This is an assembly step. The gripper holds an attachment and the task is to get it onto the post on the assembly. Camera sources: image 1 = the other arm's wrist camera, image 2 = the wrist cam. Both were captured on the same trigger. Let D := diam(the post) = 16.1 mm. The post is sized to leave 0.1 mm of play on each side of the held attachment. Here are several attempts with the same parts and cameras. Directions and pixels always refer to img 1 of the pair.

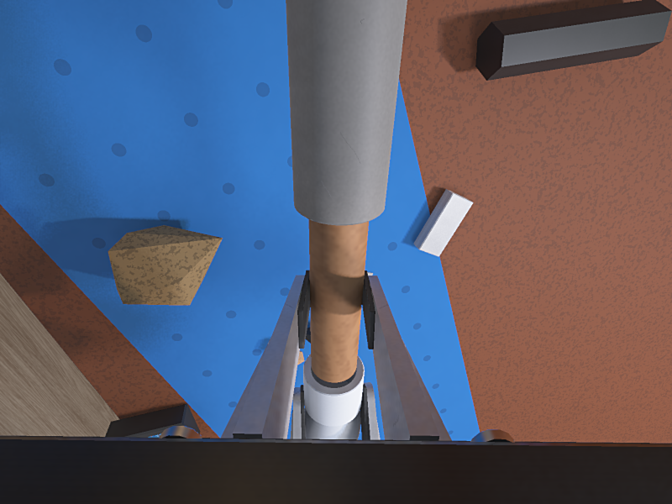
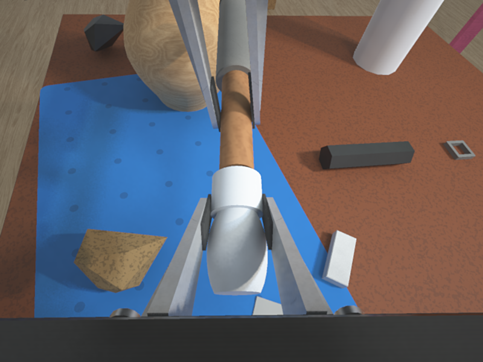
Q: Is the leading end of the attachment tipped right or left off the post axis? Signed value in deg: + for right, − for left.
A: 0
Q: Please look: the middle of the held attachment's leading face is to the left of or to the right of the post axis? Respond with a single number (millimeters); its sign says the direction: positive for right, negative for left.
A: 0.0
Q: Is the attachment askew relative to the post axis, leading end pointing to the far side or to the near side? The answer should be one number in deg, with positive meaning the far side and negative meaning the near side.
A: 0
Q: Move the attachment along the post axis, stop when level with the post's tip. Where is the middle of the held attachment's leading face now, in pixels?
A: (333, 363)

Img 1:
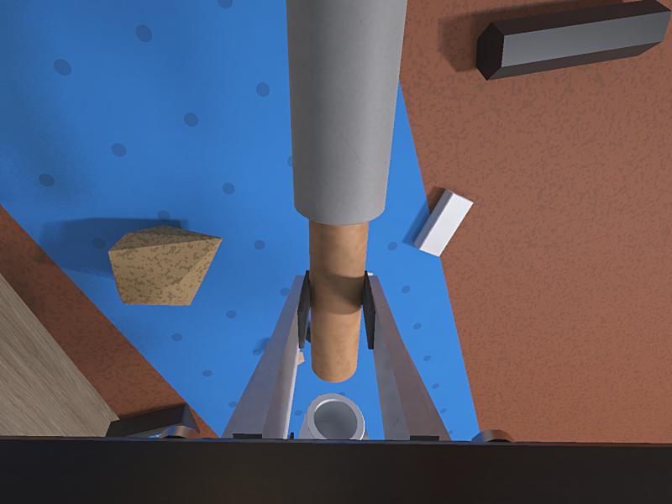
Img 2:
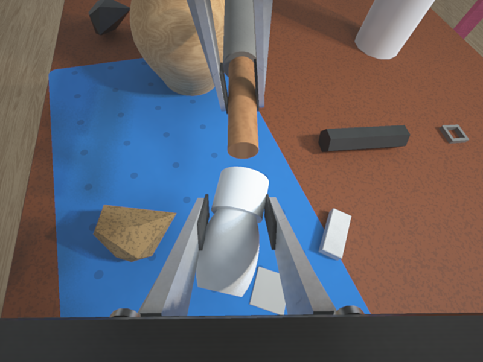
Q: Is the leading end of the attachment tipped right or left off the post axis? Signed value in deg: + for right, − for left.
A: 12
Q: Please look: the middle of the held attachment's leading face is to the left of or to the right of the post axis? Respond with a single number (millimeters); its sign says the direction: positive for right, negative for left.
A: 1.4
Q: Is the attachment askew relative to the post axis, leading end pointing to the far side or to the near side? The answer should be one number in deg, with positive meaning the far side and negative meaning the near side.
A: 1
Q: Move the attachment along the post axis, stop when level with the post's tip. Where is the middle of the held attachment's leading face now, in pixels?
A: (337, 384)

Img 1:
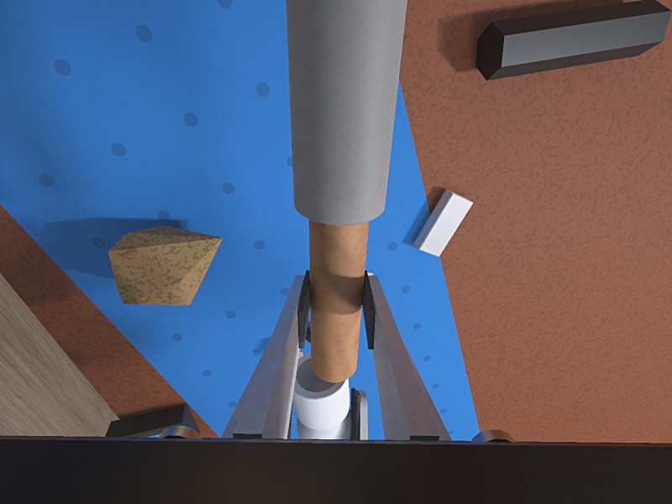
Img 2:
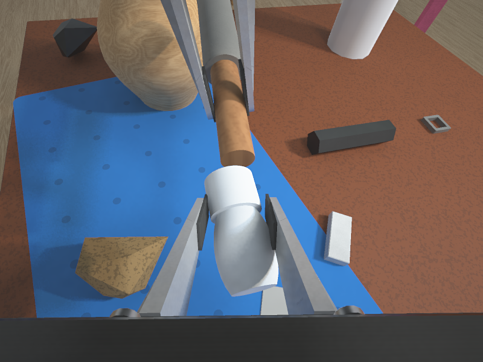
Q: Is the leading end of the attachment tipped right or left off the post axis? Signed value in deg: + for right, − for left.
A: -5
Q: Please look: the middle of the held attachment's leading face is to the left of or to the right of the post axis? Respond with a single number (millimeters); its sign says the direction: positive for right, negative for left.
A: -5.6
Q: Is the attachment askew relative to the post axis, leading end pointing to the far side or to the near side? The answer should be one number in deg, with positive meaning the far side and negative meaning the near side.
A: 1
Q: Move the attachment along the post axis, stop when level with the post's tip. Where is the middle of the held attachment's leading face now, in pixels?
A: (318, 358)

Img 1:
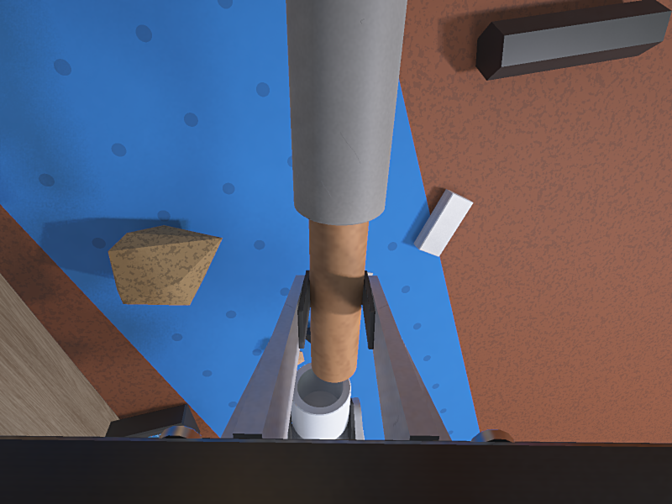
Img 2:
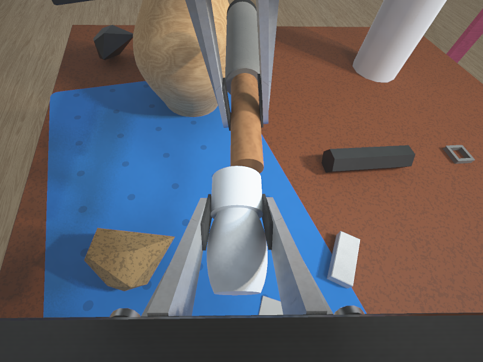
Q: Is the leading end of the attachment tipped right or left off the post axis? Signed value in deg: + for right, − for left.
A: 0
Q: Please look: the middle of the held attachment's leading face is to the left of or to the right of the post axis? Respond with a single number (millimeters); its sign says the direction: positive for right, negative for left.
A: -4.7
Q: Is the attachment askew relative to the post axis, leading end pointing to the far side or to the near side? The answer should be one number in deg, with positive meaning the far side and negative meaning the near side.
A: -2
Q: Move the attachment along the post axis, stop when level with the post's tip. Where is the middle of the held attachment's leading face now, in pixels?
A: (320, 371)
